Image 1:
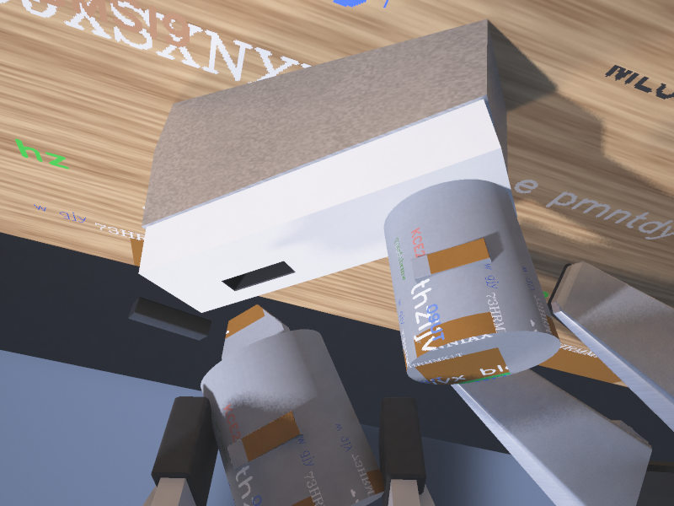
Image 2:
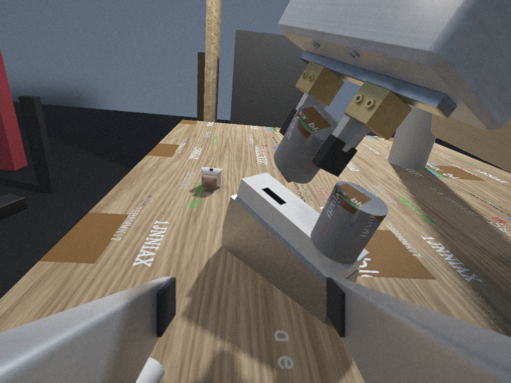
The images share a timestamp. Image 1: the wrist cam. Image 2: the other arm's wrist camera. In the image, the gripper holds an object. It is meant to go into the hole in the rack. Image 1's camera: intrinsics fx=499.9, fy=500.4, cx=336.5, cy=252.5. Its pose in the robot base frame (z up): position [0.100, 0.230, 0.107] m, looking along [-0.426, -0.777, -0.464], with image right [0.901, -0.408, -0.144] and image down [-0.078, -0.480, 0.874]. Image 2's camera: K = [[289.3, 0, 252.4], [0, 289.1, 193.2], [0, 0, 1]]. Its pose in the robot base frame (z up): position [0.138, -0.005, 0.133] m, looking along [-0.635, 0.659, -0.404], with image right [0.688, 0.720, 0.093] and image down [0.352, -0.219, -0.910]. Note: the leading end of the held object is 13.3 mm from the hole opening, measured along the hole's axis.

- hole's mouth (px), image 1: (258, 276)
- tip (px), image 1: (244, 313)
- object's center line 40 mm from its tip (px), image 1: (305, 481)
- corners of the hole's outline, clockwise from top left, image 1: (222, 281), (283, 261), (294, 272), (235, 290)
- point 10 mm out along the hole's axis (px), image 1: (258, 310)
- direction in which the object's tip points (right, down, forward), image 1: [-0.39, -0.78, 0.48]
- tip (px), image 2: (285, 177)
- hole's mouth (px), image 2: (273, 195)
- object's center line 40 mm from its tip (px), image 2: (313, 134)
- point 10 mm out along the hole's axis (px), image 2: (278, 183)
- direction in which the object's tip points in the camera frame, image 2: [-0.30, 0.56, 0.77]
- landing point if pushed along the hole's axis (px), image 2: (279, 193)
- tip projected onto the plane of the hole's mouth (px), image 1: (246, 267)
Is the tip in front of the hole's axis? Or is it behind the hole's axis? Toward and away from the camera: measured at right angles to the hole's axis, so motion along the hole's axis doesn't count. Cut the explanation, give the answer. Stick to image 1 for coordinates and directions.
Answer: in front
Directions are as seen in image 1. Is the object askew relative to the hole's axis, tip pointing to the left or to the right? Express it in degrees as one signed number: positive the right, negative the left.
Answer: -18.8
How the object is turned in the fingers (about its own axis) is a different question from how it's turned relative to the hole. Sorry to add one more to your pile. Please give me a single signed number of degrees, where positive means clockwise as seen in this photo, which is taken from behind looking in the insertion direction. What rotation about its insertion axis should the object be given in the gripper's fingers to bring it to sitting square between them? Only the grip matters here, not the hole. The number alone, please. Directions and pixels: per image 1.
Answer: 20.5
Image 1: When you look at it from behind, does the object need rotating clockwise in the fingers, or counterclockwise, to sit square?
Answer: clockwise
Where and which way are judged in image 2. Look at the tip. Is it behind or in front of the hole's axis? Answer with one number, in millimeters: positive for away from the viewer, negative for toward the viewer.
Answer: +4.9
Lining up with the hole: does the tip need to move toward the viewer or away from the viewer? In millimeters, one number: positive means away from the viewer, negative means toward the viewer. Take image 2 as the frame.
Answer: -4.9
